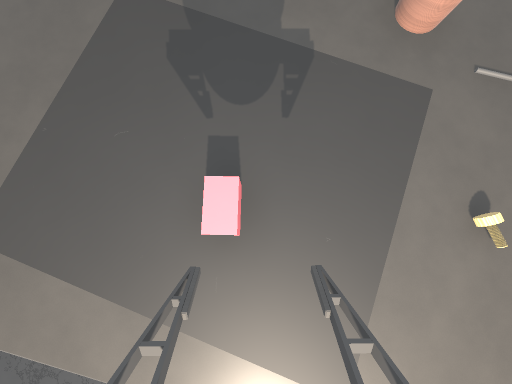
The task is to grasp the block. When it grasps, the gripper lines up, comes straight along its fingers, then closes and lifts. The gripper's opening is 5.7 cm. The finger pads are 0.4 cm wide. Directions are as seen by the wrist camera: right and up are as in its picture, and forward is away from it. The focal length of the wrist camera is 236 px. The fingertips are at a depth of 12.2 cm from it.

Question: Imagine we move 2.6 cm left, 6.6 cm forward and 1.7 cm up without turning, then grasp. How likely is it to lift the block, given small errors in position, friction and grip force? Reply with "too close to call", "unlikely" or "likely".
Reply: likely

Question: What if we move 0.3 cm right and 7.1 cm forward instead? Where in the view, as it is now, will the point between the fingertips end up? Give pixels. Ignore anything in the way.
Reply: [260, 240]

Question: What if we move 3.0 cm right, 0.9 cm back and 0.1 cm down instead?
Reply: [318, 277]

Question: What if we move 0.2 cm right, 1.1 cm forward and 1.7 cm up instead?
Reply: [259, 232]

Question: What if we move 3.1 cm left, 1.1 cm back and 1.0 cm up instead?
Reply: [189, 255]
